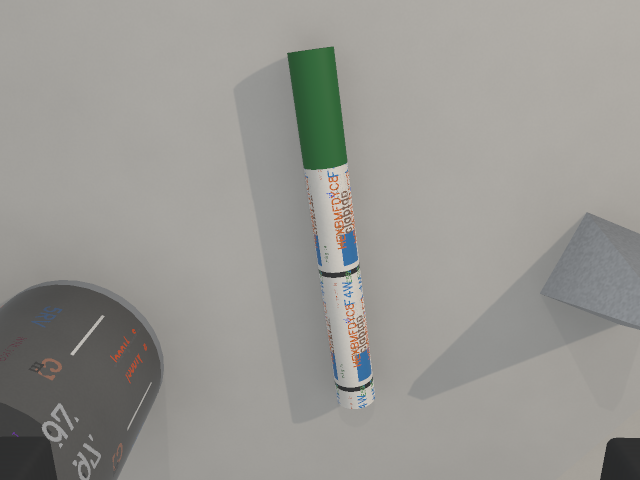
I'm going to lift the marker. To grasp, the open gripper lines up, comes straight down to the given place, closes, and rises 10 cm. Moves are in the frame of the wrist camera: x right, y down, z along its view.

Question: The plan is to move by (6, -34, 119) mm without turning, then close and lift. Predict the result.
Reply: It's held firmly, and lifts cleanly.
